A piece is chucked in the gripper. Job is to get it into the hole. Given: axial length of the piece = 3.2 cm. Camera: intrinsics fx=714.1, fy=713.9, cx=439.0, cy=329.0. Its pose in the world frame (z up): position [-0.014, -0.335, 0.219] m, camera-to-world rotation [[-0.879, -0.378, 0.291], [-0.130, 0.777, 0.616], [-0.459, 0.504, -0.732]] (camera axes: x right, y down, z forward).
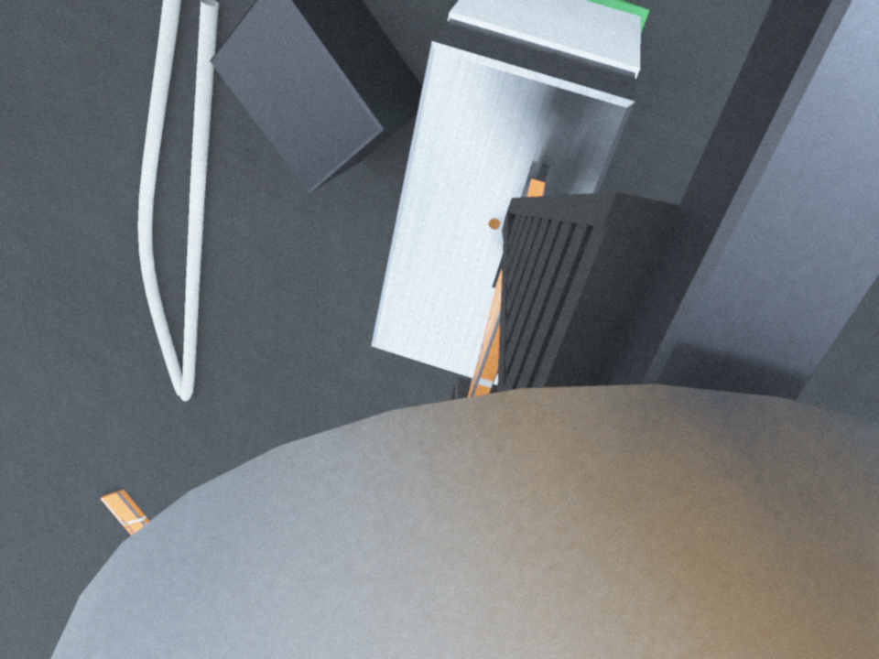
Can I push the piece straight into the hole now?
Yes. It's lined up and straight, so slide it straight in.
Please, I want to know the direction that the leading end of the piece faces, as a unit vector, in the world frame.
[0.28, -0.05, -0.96]
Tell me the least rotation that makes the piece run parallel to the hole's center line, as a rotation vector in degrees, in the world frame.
[2, 1, 0]
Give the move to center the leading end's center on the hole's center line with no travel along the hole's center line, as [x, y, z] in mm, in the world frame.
[-0.1, 0.1, 0.0]
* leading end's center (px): (516,244)
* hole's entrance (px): (520,231)
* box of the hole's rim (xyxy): [491, 160, 553, 293]
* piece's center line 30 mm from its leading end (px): (489,367)
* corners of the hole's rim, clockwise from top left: (532,160), (553,166), (510,293), (491,287)
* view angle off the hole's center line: 30°
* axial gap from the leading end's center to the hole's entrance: 4 mm
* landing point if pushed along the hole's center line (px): (520,230)
